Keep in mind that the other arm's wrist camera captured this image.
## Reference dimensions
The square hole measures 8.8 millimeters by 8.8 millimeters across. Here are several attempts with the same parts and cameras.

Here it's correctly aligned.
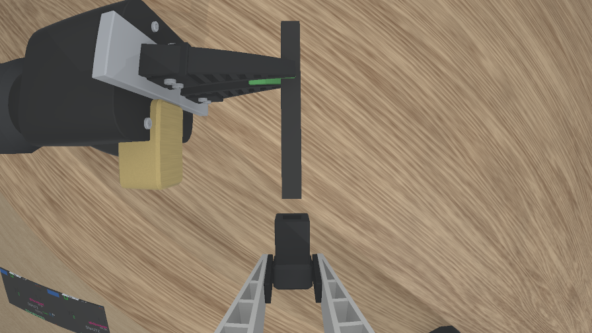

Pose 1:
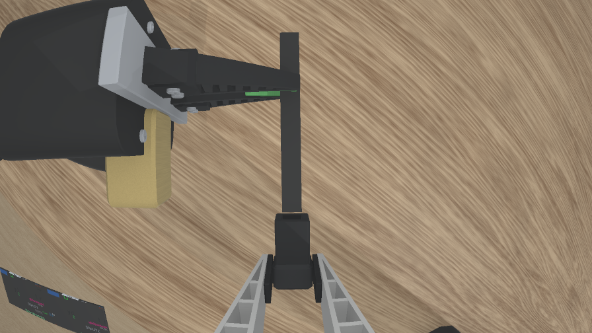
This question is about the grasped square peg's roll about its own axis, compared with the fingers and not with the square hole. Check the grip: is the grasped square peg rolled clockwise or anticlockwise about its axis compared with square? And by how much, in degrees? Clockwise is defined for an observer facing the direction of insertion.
clockwise, 12°
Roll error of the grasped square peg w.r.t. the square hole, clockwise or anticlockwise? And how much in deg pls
0°
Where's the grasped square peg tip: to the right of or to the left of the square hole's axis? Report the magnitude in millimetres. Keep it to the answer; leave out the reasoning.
0.0 mm
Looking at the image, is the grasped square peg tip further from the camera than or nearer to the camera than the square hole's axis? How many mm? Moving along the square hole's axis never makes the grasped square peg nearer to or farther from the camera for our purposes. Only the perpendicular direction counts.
nearer, 0.1 mm
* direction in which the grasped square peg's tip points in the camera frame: [0.02, 1.00, 0.06]

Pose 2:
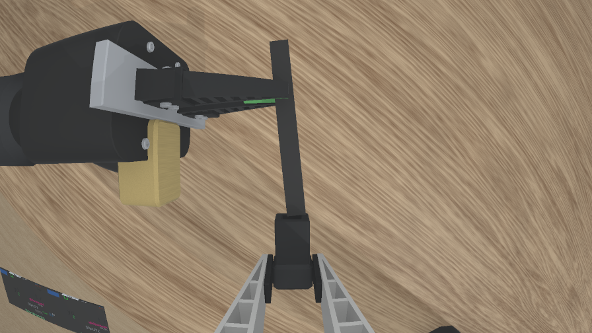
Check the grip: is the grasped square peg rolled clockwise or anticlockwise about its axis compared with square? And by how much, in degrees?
clockwise, 2°
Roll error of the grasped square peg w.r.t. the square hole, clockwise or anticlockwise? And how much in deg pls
clockwise, 2°
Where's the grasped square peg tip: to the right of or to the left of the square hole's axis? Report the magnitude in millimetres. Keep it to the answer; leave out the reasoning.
right, 2.1 mm
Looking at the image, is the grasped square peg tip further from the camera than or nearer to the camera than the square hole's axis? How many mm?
further, 4.6 mm
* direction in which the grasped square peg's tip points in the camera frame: [0.10, 0.99, 0.08]

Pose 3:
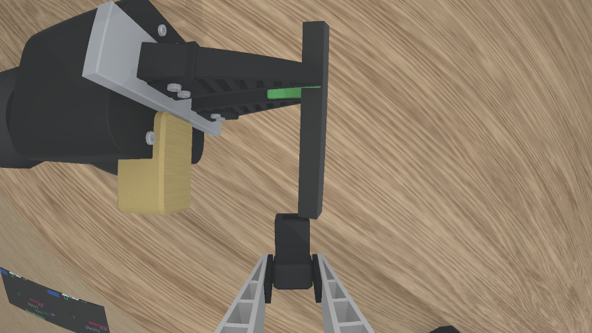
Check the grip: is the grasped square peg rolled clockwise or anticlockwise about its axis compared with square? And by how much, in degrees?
clockwise, 17°
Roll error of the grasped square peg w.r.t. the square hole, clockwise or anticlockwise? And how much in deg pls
clockwise, 21°
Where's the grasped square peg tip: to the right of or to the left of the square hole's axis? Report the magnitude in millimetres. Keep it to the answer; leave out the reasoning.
right, 8.1 mm
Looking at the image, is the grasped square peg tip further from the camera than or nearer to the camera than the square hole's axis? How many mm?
nearer, 3.0 mm
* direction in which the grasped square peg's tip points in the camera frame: [-0.02, 0.96, 0.26]

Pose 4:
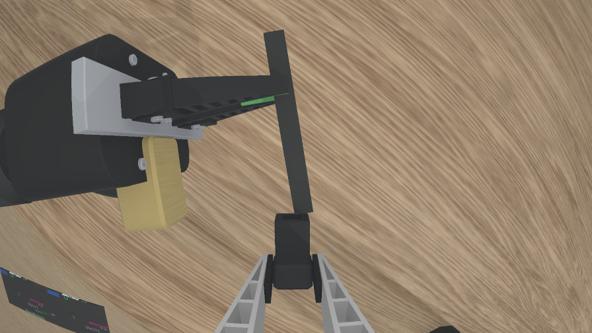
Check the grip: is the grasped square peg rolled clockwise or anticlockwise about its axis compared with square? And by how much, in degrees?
clockwise, 1°
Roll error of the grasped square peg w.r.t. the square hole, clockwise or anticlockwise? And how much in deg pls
0°
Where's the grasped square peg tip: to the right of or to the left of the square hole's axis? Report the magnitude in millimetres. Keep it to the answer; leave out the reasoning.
right, 5.3 mm
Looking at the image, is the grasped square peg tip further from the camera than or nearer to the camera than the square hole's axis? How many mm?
further, 4.6 mm
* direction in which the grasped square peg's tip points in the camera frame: [0.16, 0.95, 0.25]

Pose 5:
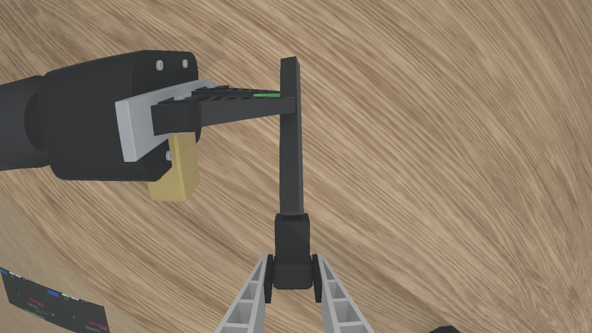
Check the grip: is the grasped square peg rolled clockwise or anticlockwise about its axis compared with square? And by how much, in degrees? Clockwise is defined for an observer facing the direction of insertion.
clockwise, 15°
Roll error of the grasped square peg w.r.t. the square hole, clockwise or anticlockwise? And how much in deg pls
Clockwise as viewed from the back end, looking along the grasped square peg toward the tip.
clockwise, 15°
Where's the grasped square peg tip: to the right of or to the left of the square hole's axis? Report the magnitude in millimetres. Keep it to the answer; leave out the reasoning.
0.0 mm
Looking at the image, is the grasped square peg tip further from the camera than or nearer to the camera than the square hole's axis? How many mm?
nearer, 5.1 mm
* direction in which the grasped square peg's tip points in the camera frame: [0.02, 0.95, -0.30]

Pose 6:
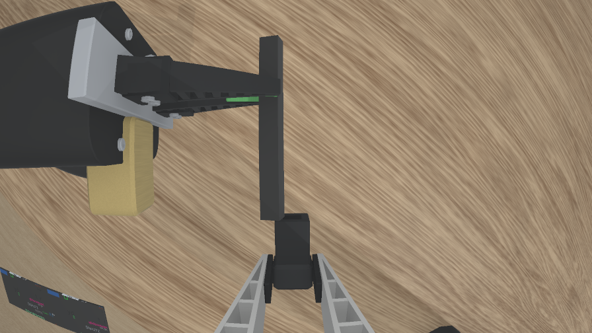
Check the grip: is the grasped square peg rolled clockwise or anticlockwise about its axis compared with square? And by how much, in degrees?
clockwise, 26°
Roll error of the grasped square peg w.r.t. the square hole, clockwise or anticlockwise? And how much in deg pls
clockwise, 14°
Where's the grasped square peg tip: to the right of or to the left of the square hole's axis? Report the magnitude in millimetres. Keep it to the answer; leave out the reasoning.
left, 8.7 mm
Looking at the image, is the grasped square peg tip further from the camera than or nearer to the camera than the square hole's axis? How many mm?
nearer, 2.6 mm
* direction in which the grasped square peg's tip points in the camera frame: [0.01, 1.00, 0.06]

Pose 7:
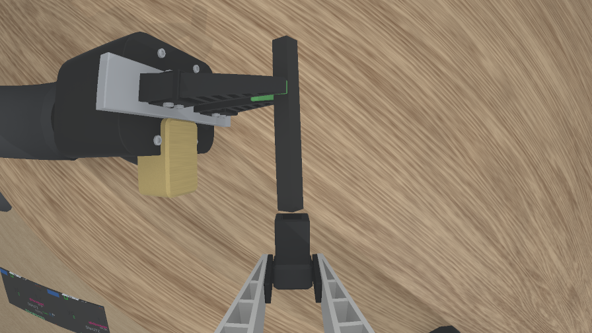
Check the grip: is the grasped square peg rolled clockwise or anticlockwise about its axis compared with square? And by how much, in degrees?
clockwise, 23°
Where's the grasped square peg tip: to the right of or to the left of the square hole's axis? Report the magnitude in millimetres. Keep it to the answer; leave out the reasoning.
left, 0.6 mm
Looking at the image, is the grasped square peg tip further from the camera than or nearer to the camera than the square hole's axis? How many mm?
further, 3.7 mm
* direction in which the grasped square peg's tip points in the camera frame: [0.04, 1.00, 0.06]
